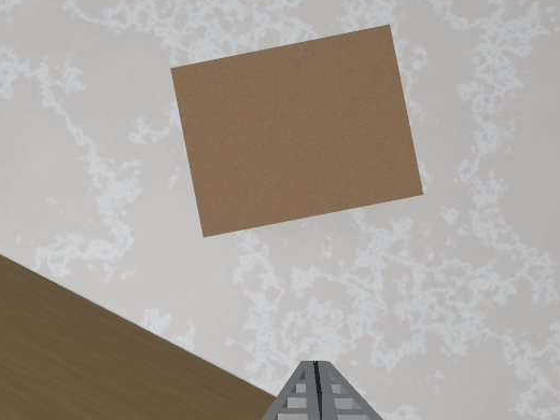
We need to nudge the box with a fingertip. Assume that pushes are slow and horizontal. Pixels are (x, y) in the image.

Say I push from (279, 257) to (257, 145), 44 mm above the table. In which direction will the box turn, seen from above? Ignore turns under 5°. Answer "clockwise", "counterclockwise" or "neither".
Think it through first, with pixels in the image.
In the image, it goes mostly up.
The center of mass is at (296, 143).
The push's line passes left of the center of mass.
Pushing up, left of the center of mass, turns it clockwise.
Answer: clockwise
